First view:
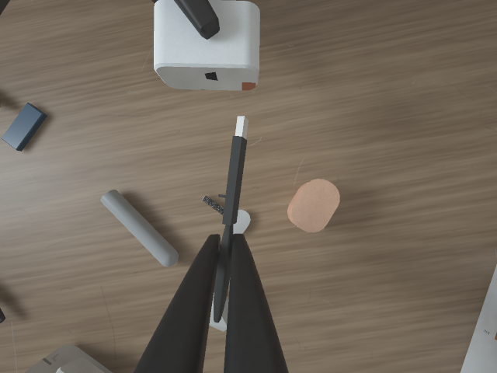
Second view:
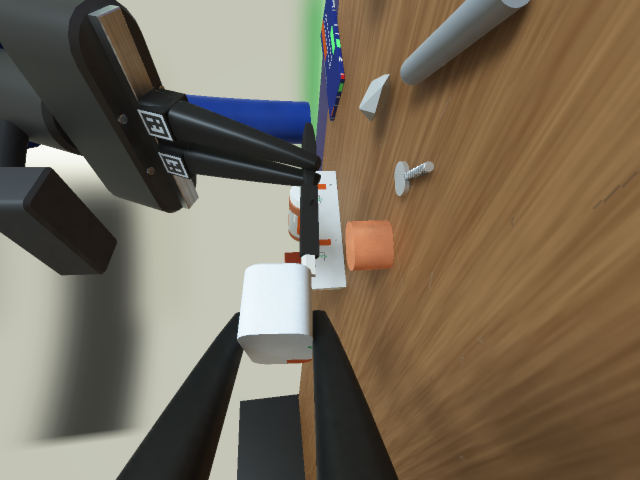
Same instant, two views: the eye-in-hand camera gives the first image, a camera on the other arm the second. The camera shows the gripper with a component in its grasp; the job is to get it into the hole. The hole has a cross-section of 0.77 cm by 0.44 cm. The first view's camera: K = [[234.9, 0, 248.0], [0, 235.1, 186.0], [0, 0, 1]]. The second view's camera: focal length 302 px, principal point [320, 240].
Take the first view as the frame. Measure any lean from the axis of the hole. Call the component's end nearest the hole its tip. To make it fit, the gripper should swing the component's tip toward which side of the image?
Left

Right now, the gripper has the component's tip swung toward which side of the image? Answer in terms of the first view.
Right

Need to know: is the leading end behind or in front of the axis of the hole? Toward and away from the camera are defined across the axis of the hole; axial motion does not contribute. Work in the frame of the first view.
Behind

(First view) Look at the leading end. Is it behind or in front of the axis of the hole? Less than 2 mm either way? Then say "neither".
Behind

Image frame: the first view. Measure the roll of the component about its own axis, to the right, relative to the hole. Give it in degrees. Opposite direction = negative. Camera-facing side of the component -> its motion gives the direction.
-17

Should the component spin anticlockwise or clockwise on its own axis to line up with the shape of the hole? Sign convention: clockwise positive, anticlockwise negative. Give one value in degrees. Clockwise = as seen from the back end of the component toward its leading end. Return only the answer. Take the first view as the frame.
17

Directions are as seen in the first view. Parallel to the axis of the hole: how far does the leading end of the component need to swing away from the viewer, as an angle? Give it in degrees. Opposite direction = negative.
1

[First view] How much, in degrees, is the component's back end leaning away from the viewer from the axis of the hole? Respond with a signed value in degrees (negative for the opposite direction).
1
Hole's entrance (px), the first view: [211, 76]
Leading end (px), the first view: [242, 117]
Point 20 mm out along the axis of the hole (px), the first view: [210, 127]
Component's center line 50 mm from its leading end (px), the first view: [229, 226]
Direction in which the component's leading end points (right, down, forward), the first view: [0.13, -0.99, -0.02]
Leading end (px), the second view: [309, 275]
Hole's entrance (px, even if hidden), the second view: [273, 289]
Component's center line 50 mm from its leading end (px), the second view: [309, 185]
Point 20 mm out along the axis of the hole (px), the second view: [275, 245]
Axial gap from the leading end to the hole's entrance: 12.1 mm
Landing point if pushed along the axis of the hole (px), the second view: [309, 301]
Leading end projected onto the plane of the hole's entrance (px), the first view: [243, 91]
